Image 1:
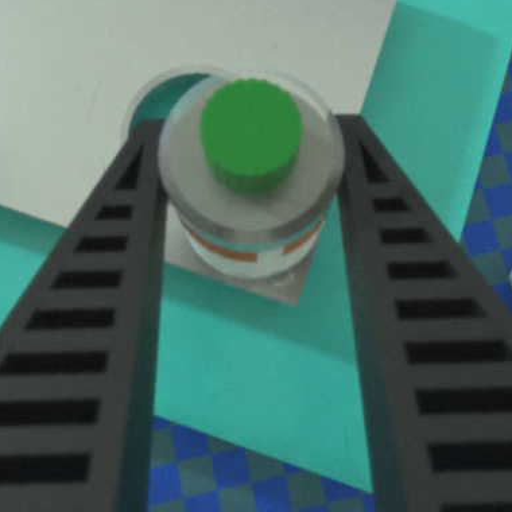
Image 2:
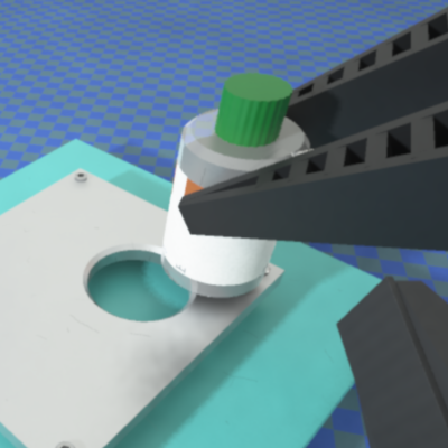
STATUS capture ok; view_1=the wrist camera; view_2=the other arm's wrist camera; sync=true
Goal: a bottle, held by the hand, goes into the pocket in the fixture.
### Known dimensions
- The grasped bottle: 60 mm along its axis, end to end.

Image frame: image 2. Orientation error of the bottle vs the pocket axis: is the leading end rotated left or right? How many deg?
0°
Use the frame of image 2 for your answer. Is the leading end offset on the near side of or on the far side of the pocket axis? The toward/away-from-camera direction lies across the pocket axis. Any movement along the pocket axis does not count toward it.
Far side
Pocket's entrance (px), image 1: [195, 135]
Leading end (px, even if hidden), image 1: [252, 211]
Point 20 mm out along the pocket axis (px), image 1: [188, 105]
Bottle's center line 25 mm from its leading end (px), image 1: [251, 183]
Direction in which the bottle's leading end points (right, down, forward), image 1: [0.00, 0.25, 0.97]
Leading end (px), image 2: [210, 266]
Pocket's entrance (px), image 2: [139, 279]
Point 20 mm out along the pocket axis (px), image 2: [146, 231]
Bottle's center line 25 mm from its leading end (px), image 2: [227, 203]
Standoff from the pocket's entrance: 2 mm
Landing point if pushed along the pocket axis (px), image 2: [209, 270]
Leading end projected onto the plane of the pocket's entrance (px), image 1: [252, 212]
